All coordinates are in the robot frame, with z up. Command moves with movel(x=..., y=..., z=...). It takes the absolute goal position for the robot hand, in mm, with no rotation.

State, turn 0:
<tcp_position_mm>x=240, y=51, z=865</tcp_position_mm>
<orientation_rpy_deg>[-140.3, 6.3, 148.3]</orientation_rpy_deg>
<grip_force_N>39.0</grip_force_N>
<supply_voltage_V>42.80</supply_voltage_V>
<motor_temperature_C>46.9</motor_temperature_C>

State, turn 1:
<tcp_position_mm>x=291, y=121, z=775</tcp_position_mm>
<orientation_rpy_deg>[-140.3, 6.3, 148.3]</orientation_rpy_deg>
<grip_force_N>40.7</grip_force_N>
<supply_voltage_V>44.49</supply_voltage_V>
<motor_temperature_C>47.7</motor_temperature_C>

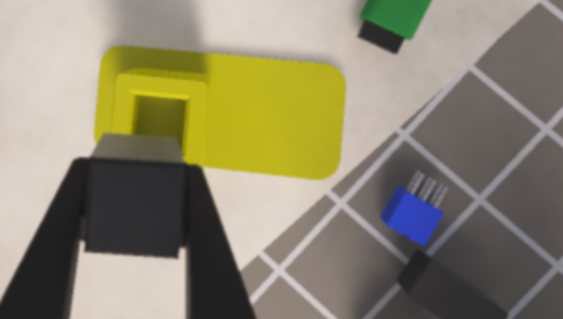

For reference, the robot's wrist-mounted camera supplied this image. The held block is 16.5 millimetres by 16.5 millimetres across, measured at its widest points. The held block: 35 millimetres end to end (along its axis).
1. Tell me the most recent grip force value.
40.7 N
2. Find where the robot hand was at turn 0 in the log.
x=240, y=51, z=865
